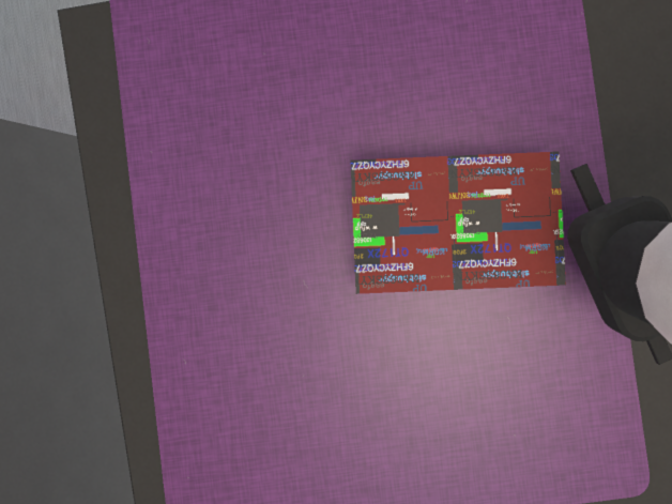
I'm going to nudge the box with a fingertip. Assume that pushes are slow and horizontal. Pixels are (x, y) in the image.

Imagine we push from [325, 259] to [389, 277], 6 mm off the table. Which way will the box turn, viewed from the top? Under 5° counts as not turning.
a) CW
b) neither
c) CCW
c
